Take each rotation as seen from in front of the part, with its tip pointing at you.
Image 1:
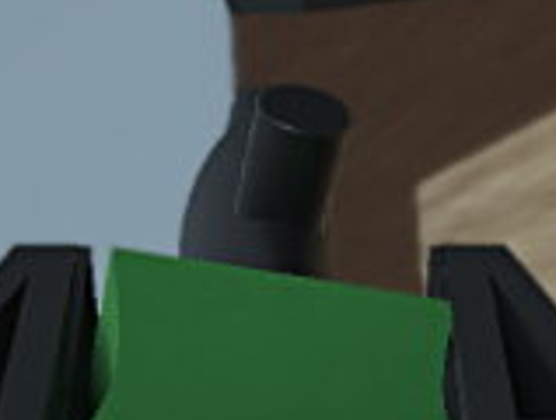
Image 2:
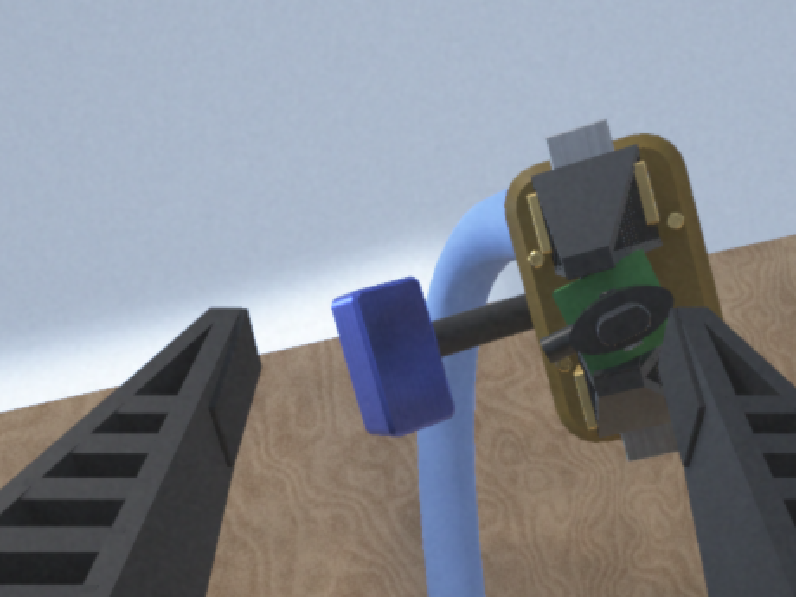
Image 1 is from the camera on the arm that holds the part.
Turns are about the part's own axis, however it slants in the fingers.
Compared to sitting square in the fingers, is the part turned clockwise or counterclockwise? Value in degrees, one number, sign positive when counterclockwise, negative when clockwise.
11.7
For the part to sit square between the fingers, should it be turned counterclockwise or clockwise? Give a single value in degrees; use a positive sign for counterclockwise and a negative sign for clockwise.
-11.7
